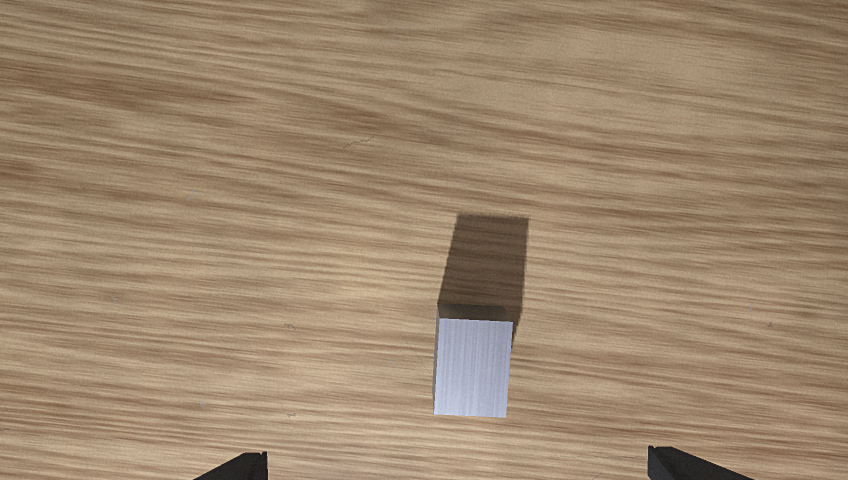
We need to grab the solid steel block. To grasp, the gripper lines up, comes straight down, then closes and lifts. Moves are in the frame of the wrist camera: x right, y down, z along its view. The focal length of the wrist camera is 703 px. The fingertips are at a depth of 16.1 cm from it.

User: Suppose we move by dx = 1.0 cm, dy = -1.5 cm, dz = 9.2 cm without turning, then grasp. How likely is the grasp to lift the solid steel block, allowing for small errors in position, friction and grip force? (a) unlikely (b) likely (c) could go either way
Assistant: c

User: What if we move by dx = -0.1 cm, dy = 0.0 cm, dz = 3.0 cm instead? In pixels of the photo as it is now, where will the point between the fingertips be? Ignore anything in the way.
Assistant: (450, 427)

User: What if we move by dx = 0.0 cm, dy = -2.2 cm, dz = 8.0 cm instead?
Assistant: (447, 326)

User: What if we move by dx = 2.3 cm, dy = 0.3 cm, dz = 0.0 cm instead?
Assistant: (558, 476)

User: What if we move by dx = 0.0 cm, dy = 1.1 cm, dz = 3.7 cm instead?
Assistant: (452, 460)

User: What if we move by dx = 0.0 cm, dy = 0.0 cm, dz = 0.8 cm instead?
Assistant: (456, 452)

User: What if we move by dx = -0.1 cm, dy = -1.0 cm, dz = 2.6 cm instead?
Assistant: (448, 393)

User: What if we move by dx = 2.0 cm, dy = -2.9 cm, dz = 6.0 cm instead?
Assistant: (511, 311)
